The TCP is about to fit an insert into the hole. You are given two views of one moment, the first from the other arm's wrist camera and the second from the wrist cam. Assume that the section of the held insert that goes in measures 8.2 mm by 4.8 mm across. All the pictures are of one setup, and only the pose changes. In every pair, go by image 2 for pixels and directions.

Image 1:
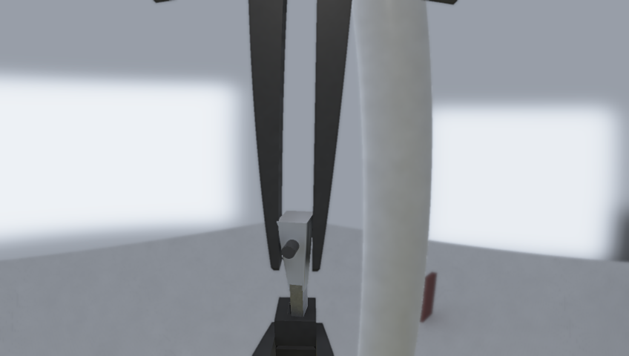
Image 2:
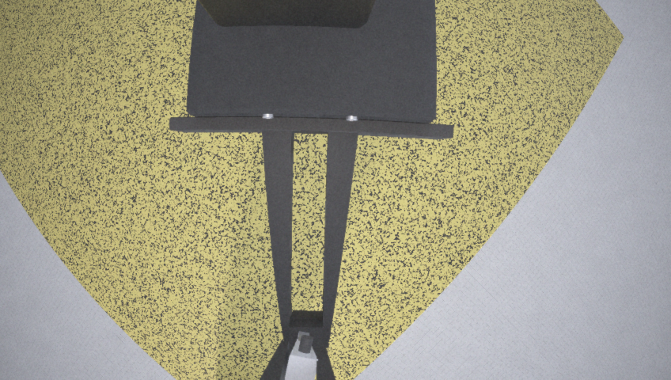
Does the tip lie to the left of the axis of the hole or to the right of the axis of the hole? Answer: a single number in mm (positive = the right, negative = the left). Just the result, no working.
-1.8
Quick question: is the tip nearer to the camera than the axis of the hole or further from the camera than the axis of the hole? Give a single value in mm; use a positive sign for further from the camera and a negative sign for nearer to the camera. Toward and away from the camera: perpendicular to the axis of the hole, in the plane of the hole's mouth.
-3.3
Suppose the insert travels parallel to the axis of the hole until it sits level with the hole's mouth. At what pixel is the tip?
(302,339)
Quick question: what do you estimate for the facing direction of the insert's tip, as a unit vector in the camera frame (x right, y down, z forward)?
[-0.07, 0.09, 0.99]

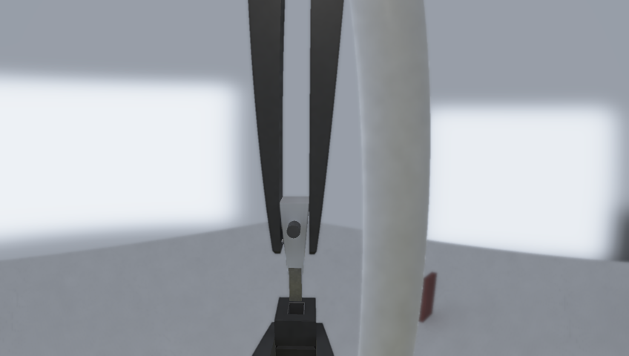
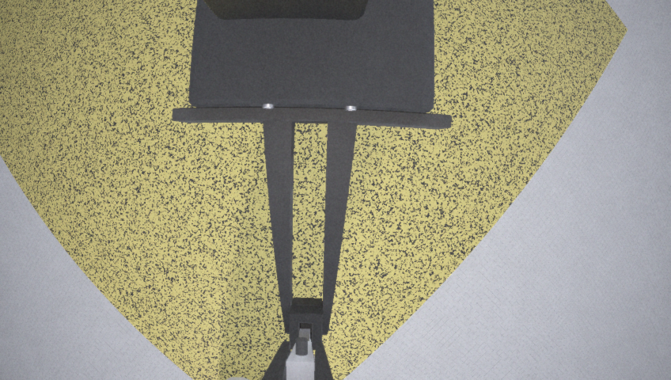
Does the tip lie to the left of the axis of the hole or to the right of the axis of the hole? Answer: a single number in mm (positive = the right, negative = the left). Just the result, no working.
0.0
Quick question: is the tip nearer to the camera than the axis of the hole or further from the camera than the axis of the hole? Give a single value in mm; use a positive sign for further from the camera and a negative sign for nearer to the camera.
0.0
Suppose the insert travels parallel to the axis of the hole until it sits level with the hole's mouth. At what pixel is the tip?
(305,332)
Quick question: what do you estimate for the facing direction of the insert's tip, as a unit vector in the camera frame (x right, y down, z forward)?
[-0.04, 0.01, 1.00]
